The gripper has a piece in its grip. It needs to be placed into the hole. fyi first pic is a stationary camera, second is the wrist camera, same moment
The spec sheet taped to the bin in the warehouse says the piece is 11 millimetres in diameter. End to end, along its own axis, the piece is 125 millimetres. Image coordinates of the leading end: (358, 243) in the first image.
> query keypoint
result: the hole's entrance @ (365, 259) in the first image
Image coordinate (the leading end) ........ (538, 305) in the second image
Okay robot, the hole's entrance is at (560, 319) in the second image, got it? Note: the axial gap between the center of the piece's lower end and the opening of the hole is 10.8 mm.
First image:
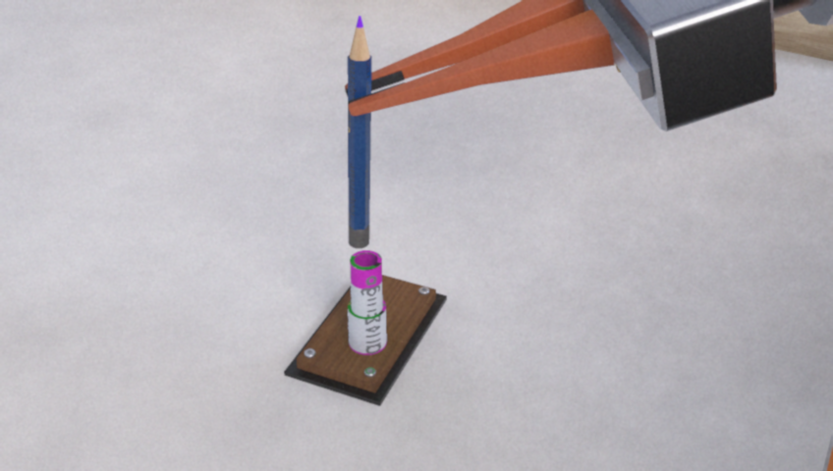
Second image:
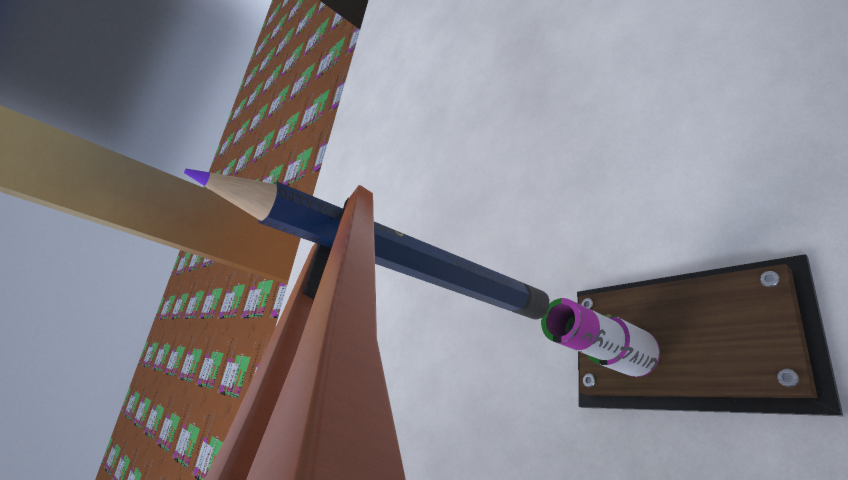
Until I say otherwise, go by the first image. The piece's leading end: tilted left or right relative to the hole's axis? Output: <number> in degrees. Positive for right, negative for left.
-1
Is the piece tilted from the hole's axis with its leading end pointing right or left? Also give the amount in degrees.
Left, 1 degree
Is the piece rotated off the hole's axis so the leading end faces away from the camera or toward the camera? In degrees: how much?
Away, 1 degree
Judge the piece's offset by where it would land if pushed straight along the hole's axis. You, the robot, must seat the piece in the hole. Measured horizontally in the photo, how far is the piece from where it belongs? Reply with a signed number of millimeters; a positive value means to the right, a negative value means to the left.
-3 mm
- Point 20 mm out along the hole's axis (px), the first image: (365, 228)
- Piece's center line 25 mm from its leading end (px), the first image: (359, 204)
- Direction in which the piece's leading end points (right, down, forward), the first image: [-0.04, 0.80, 0.60]
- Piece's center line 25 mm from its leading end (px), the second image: (493, 287)
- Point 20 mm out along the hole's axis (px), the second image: (527, 305)
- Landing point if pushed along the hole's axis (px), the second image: (555, 312)
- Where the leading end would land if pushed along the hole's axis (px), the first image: (359, 260)
